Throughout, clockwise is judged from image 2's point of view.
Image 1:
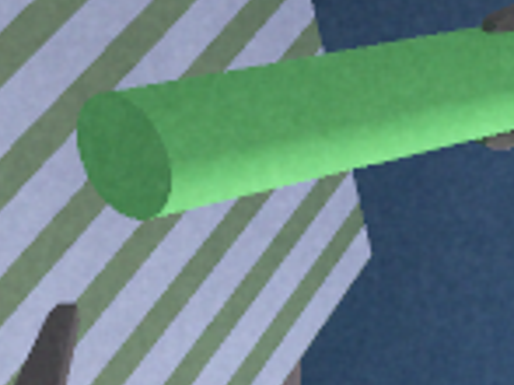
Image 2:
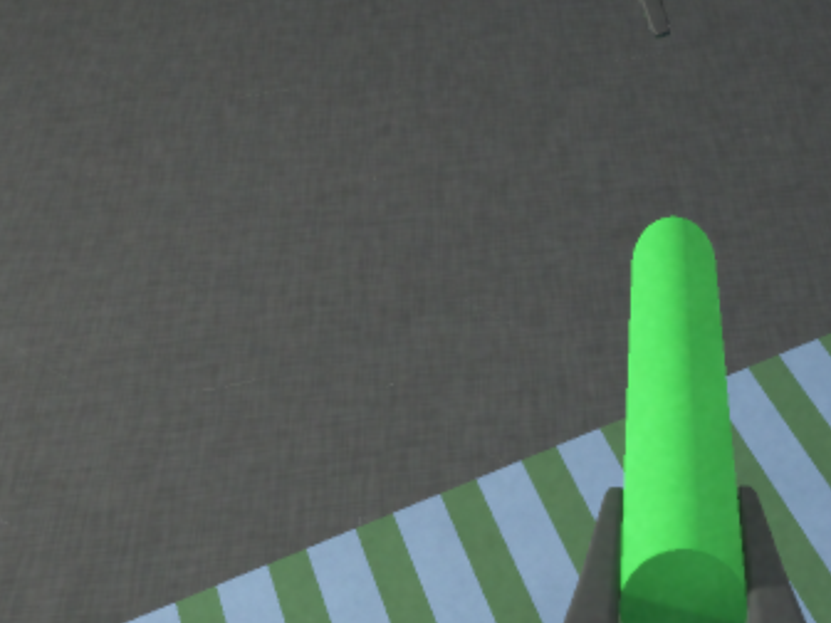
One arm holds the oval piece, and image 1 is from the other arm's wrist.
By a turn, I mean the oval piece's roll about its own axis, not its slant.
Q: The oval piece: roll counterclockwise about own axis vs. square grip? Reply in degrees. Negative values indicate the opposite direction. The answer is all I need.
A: 2

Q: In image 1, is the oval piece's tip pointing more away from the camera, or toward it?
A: Toward
